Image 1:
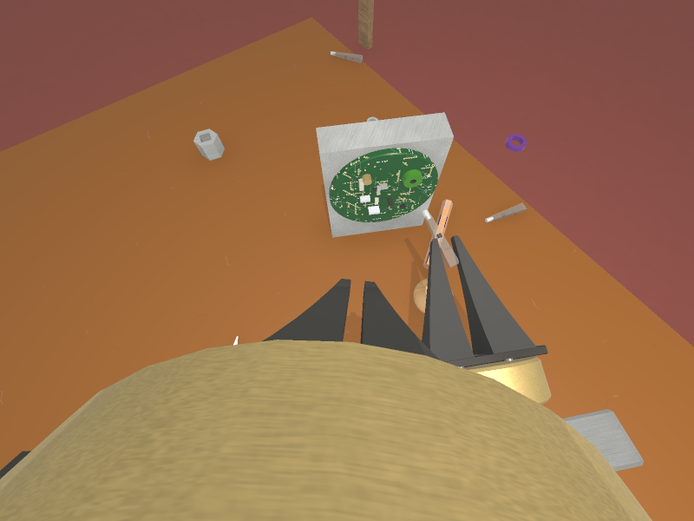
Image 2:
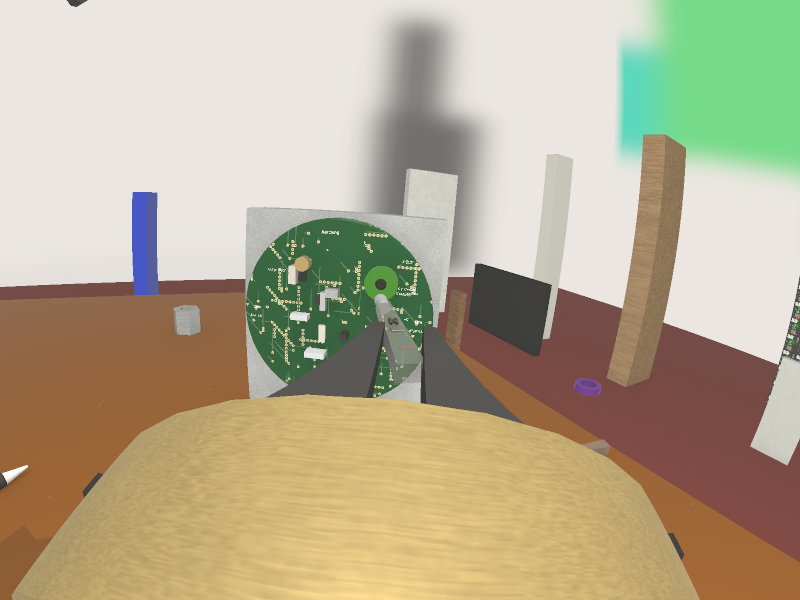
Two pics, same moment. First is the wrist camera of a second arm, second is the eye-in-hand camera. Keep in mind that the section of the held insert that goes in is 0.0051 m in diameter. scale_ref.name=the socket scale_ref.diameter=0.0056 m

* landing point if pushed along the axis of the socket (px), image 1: [416, 181]
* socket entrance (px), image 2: [380, 284]
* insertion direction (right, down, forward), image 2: [0.04, -0.23, 0.97]
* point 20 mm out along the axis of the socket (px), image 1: [418, 200]
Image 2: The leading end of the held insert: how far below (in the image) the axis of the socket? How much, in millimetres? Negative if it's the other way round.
0
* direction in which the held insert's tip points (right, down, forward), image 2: [-0.22, -0.44, 0.87]
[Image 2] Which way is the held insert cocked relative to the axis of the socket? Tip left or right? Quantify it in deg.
15 degrees left
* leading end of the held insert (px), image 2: [380, 299]
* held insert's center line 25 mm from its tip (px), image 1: [438, 237]
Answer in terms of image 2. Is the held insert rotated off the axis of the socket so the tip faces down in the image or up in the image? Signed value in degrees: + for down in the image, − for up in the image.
-13
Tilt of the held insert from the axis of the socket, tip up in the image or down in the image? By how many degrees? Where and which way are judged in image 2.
13 degrees up
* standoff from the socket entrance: 31 mm
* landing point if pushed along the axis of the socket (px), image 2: [386, 284]
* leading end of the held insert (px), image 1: [424, 210]
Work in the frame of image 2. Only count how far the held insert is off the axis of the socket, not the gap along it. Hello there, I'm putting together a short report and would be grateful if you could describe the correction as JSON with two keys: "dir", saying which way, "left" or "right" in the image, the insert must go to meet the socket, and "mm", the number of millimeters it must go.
{"dir": "left", "mm": 3}
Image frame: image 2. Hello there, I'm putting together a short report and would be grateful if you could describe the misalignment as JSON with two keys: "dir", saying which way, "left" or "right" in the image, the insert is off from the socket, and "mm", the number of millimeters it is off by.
{"dir": "right", "mm": 3}
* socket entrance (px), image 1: [413, 181]
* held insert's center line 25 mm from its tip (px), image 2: [392, 330]
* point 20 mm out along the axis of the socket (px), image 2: [376, 293]
